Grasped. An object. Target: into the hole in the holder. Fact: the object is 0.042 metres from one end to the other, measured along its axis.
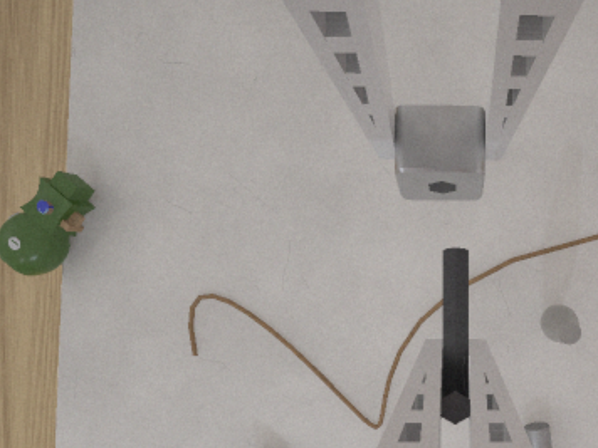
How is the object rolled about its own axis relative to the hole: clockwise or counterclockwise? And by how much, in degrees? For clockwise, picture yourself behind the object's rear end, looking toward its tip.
0°
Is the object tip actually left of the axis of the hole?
no
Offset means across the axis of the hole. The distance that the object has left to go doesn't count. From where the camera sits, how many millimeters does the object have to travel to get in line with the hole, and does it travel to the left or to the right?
3.5 mm, to the left
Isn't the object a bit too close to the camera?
Yes
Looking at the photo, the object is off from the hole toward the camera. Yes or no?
Yes
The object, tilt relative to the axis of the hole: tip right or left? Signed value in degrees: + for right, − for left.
0
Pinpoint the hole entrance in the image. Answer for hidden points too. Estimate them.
(442, 187)
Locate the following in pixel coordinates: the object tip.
(455, 250)
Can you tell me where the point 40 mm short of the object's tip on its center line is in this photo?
(455, 414)
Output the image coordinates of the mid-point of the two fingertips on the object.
(455, 350)
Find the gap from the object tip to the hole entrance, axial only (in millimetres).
16.9 mm
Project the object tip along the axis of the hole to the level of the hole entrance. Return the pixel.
(456, 184)
